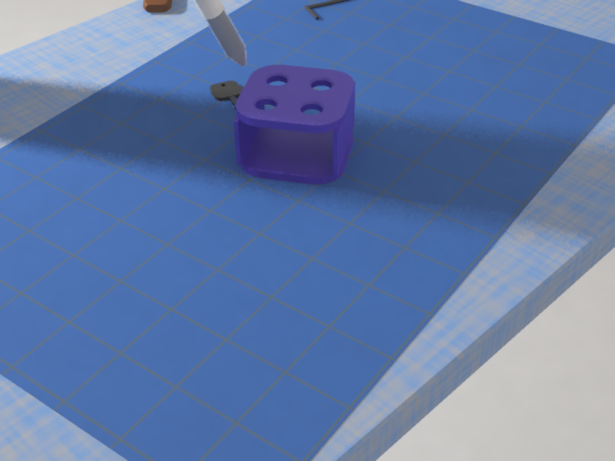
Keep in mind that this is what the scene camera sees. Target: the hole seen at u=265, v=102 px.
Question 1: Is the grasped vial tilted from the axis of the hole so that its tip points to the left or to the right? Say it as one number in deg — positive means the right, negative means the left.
21

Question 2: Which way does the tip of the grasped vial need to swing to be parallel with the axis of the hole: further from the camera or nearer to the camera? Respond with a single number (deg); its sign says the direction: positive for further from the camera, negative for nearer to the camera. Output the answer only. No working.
-11

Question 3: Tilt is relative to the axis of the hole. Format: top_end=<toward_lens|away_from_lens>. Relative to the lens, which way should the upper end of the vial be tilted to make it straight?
top_end=away_from_lens

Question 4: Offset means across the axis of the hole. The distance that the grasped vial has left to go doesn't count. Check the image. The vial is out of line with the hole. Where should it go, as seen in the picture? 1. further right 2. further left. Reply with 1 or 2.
1

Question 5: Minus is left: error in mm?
-13.0 mm
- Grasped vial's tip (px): [244, 65]
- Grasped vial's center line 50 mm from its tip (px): [211, 8]
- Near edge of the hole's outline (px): [266, 108]
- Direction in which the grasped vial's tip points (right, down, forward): [0.35, 0.56, 0.75]
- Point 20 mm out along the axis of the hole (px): [264, 77]
